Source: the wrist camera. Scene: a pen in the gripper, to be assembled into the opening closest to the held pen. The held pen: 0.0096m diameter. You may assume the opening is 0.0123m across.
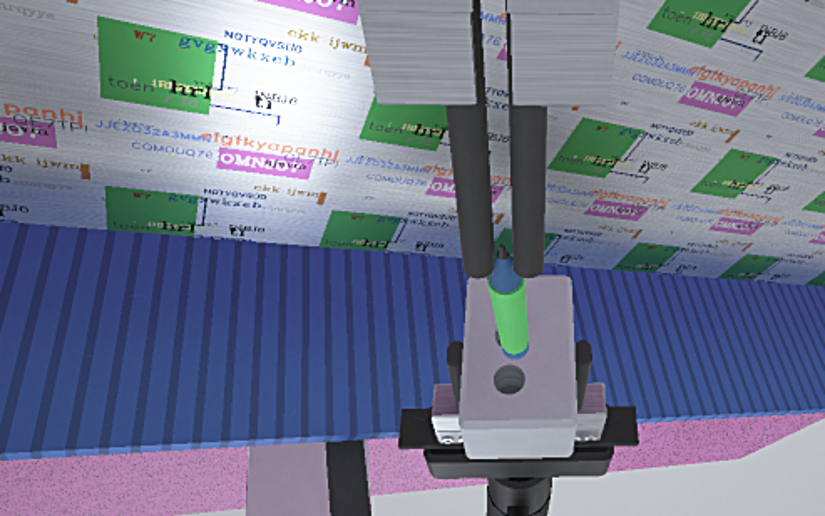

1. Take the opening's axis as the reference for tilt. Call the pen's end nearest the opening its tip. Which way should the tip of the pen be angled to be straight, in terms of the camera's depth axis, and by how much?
Toward the camera, 11°
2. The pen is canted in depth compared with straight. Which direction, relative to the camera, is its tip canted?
Away from the camera
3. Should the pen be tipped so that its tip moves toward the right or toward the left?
Its tip should move toward the left.
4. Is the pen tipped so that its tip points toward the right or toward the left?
Its tip points toward the right.
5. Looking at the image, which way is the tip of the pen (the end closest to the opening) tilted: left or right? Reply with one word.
right
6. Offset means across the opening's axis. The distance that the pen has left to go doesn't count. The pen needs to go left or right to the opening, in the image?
Left
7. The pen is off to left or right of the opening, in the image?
Right
